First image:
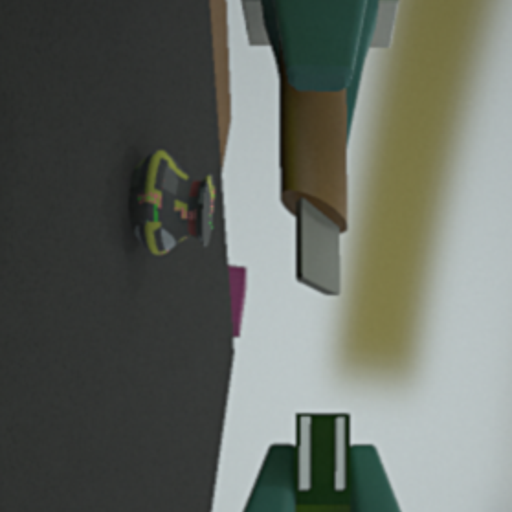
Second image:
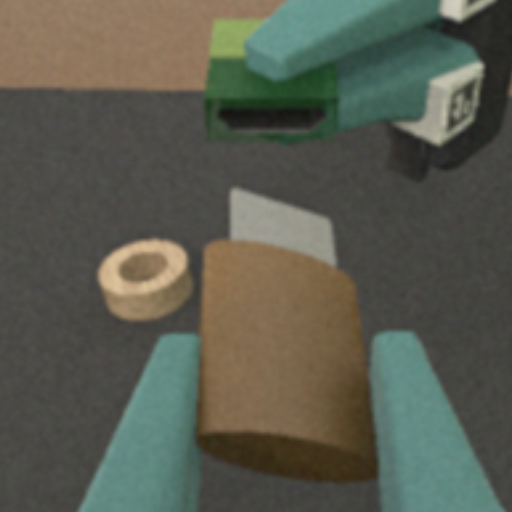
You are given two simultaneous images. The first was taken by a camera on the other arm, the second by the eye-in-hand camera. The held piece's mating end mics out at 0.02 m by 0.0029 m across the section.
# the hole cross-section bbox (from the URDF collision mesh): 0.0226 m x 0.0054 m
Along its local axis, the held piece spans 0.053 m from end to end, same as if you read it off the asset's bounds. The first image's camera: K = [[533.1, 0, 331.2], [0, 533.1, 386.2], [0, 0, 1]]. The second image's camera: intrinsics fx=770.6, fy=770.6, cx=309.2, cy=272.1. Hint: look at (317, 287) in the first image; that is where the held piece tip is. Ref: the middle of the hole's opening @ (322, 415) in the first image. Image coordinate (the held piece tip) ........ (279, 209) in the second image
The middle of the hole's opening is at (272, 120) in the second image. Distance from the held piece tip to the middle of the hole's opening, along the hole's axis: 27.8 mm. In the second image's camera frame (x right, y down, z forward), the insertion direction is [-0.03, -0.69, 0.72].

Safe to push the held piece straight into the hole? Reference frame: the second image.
No. Roll the held piece 25° counterclockwise, as seen from its tail end. Shift the held piece 0.15 cm left and 0.15 cm toward the camera. Then push it straight in.
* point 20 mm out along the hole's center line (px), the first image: (323, 324)
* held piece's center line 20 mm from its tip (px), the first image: (316, 198)
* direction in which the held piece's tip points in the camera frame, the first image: [0.01, 1.00, -0.05]
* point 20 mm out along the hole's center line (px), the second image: (271, 177)
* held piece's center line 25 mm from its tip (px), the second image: (284, 307)
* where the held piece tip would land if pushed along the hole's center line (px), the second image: (279, 126)
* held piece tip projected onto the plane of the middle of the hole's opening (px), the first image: (315, 415)
